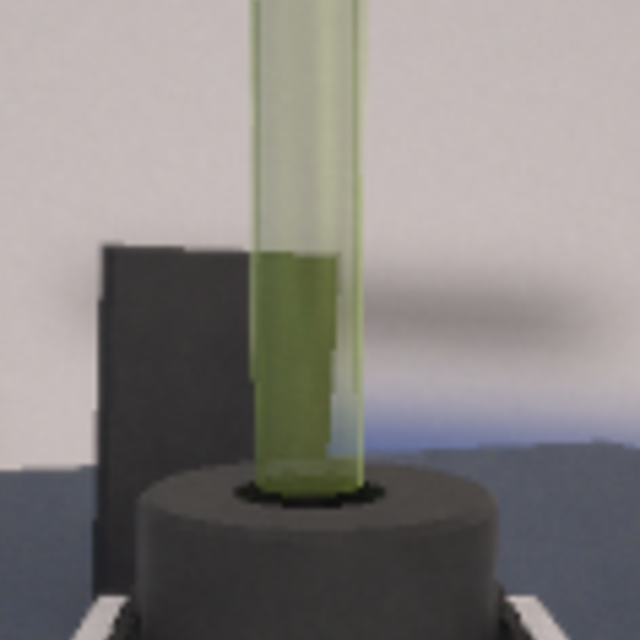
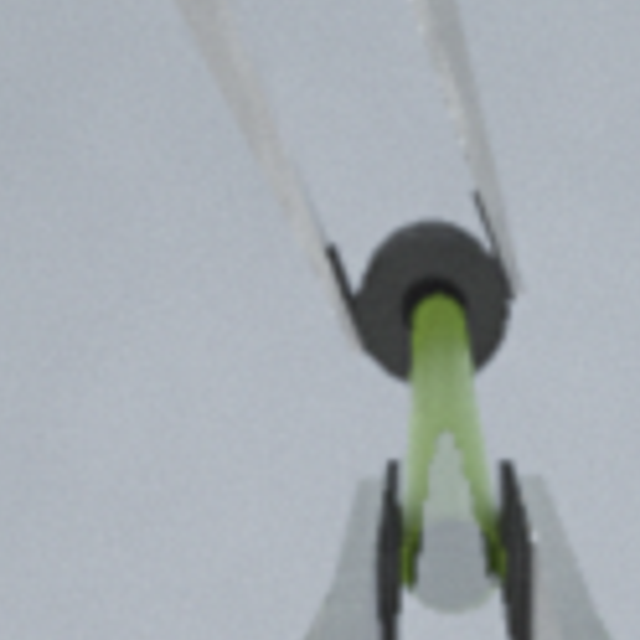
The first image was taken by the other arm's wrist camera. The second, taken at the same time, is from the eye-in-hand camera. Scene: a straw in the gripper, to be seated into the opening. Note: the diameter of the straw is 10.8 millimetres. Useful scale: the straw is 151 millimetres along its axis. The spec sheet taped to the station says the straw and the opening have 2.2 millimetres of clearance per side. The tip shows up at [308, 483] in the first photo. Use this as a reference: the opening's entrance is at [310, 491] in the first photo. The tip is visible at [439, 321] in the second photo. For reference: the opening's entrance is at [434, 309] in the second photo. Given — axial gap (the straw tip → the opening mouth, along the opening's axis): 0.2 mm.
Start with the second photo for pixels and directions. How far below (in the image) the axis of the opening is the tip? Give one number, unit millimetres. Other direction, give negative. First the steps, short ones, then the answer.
Tip at [439, 321], opening at [434, 309]
Gap along the axis ≈ 0.2 mm
Pushed straight in, it lands at [439, 321]
Its miss has a component of 11.8 px down in the image
Scale that way ≈ 4.38 px/mm
Offset = 11.8 / 4.38 = 2.7 mm
=> 2.7
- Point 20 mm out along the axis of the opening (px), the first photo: [310, 283]
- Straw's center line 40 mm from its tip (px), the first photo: [307, 64]
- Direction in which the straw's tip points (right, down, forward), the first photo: [0.00, 0.98, 0.19]
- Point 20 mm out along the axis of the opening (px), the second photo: [434, 325]
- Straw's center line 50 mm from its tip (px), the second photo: [441, 365]
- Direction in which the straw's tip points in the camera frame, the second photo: [0.00, -0.18, 0.98]
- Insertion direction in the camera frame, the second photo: [0.00, -0.19, 0.98]
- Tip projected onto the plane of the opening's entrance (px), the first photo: [308, 485]
